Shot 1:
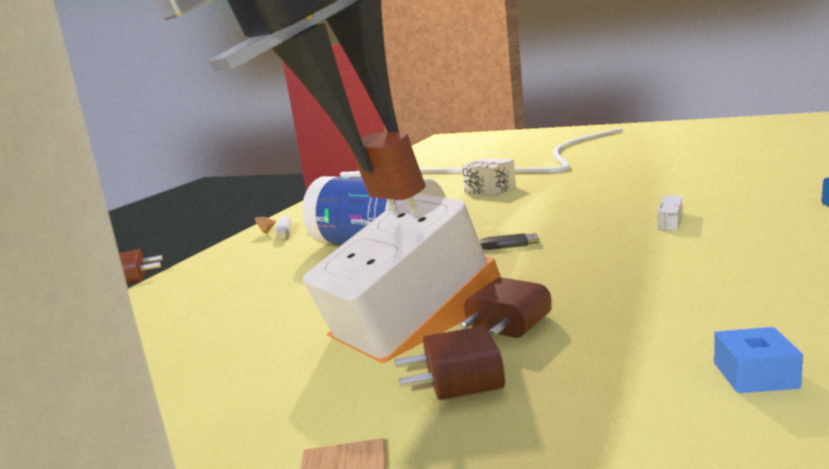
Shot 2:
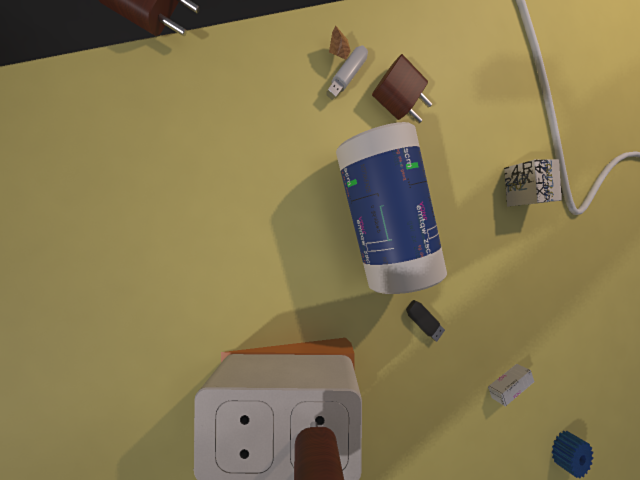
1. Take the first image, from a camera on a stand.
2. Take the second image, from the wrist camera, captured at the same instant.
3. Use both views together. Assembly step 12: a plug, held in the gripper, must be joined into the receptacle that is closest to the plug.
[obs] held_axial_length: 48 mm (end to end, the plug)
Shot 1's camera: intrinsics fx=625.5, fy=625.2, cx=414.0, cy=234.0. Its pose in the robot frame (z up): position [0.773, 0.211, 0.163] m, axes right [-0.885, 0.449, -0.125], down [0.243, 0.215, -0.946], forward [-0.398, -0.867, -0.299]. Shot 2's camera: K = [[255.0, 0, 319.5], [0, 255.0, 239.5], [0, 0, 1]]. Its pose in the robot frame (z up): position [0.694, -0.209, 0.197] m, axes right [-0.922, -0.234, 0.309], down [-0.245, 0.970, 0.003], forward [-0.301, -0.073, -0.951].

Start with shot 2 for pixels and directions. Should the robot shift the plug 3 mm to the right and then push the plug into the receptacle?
No. Tilt the plug's back end 5° to the left and 2° further from the camera, pivoting on its tip. Then make that move, and push it straight in.

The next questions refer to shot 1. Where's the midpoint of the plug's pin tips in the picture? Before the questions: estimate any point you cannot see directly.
[406, 215]

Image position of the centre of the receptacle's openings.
[411, 217]

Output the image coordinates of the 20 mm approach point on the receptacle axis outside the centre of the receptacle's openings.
[399, 188]

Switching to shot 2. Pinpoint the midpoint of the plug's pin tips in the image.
[313, 442]

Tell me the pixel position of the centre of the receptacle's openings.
[319, 437]

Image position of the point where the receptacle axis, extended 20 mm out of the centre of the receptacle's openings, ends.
[319, 470]

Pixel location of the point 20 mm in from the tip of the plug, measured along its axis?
[316, 475]

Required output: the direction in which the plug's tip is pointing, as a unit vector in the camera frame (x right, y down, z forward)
[-0.08, 0.04, 1.00]

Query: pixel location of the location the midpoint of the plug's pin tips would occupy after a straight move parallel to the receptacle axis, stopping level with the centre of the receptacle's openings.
[313, 438]

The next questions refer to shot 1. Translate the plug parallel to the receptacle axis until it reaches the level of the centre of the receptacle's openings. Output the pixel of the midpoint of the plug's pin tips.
[408, 220]
